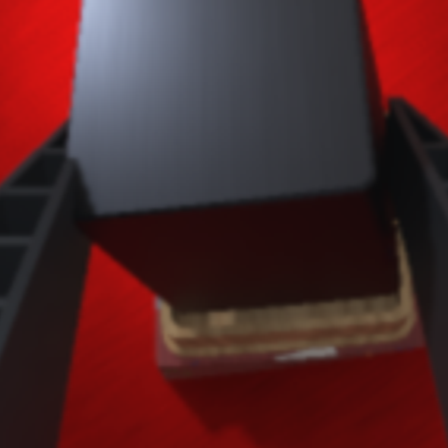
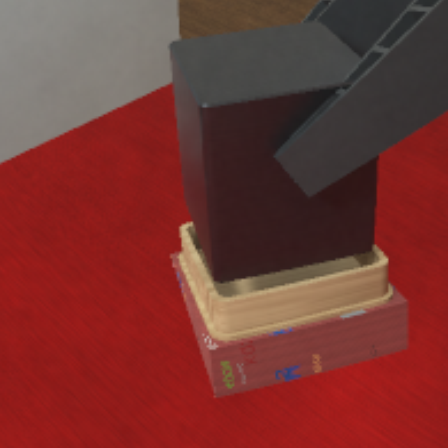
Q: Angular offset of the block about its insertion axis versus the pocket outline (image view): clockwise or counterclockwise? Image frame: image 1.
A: clockwise

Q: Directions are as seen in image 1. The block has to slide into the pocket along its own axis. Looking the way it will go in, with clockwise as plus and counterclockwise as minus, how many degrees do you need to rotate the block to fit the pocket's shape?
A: -1.7°

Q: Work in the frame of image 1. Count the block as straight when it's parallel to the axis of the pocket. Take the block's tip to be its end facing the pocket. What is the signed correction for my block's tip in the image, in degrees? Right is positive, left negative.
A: -8.5°

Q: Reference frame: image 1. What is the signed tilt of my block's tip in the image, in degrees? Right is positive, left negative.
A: 8.5°
